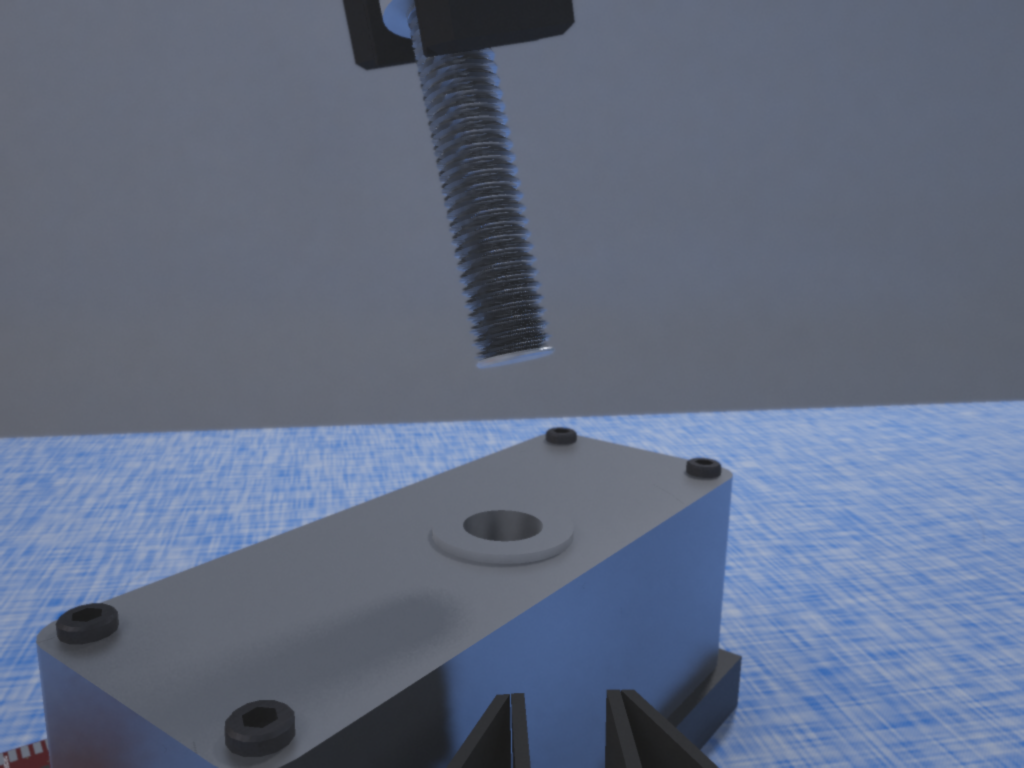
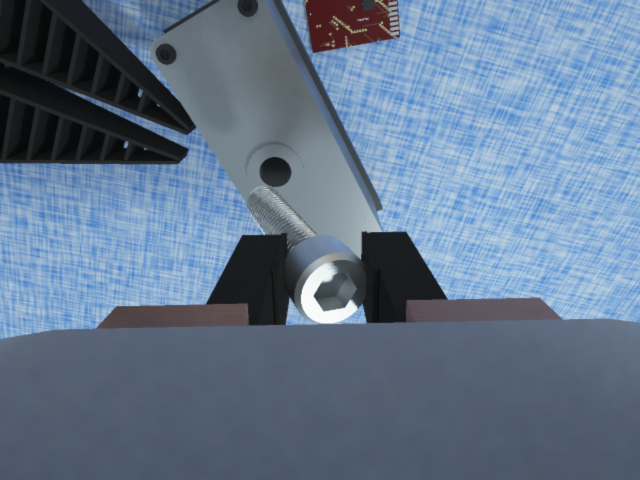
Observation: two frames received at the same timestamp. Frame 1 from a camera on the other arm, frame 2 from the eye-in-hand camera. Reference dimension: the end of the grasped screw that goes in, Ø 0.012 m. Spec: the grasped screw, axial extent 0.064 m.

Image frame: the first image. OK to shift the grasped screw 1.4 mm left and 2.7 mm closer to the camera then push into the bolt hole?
No. That move goes the wrong way. Tilt the grasped screw's rear end 13° right and 15° closer to the camera, pivoting on its tip. Move the grasped screw 1.4 mm left and 2.7 mm farther from the camera. Then push it straight in.
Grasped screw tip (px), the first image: x=516, y=360
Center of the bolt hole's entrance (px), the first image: x=503, y=525
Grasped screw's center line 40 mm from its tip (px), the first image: x=462, y=94
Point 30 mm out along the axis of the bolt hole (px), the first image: x=506, y=335
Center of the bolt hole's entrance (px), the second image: x=275, y=172
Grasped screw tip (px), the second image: x=262, y=201
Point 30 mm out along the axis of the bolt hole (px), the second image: x=271, y=205
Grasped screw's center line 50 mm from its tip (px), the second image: x=313, y=265
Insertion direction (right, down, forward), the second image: [-0.03, -0.49, 0.87]
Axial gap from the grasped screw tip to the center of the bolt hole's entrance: 26.7 mm
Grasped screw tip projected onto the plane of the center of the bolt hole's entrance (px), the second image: x=267, y=172
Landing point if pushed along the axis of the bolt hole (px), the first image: x=512, y=532
